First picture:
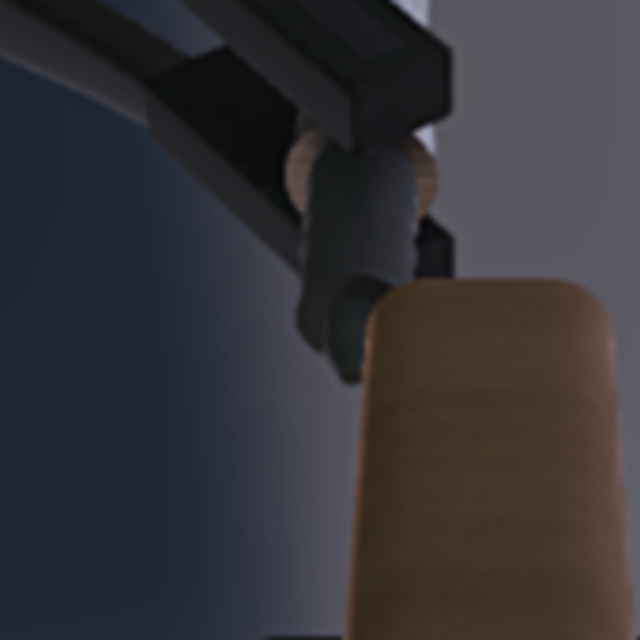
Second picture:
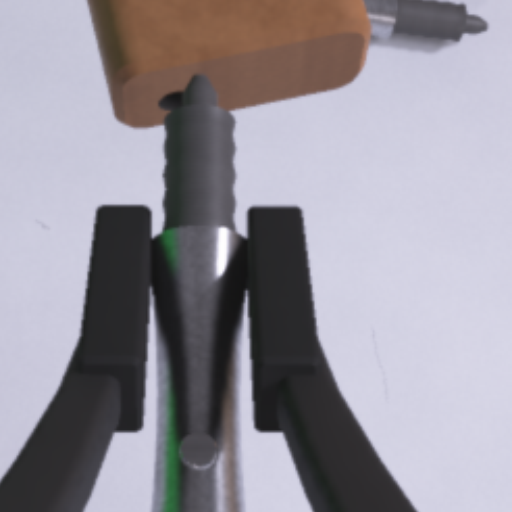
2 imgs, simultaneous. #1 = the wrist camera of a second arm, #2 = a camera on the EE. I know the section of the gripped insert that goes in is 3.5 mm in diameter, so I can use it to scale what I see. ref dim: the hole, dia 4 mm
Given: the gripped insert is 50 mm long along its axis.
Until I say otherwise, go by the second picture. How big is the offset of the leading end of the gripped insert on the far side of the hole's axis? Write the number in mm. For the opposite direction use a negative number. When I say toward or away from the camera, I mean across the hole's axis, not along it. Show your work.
The second picture: tip at (199, 77), hole at (176, 100)
The first picture: tip at (351, 376), hole at (509, 374)
Let g be the gap along the axis, d the offset away from the second picture's camera, and s the offset to the right in the second picture
s ≈ 2.8 mm
In the second picture it looks -1.6 mm out along the axis: 0.88 g + 0.48 d = -1.6
In the first picture it looks -9.1 mm across the axis (right is positive): 0.99 d - 0.14 s = -9.1
Solving: g = 3.0 mm, d = -8.8 mm
=> -8.8
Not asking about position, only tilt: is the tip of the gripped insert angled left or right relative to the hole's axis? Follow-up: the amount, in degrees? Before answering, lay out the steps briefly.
Tip at (199, 77)
30 mm back along its center line: (198, 369)
If it were straight, that would be at (275, 361)
The difference has a component of 76.3 px left
At about 11.11 px/mm, that's 76.3 / 11.11 = 6.9 mm
Its back end leans asin(6.9 / 30) = 13° that way, so its tip points right
=> 13° right
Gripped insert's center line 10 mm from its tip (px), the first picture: (357, 262)
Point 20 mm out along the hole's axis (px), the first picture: (507, 216)
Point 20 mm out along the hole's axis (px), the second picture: (221, 274)
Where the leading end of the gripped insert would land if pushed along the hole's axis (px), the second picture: (192, 52)
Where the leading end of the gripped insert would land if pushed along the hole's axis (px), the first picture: (349, 402)
